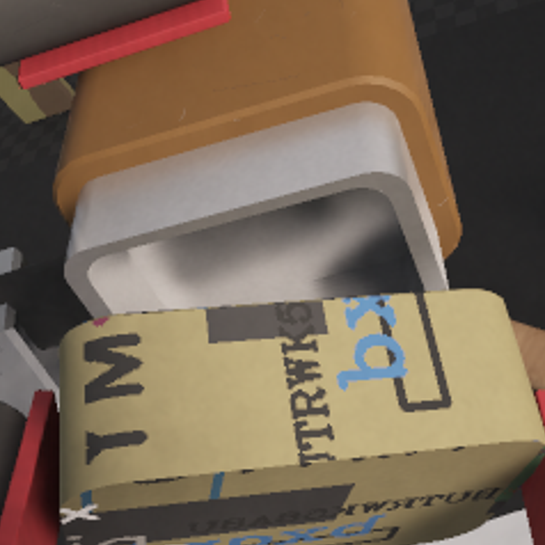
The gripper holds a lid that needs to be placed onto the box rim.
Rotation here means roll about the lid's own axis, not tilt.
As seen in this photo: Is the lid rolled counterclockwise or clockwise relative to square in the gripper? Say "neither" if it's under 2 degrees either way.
clockwise

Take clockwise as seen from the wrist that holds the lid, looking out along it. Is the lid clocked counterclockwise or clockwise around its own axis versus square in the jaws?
clockwise
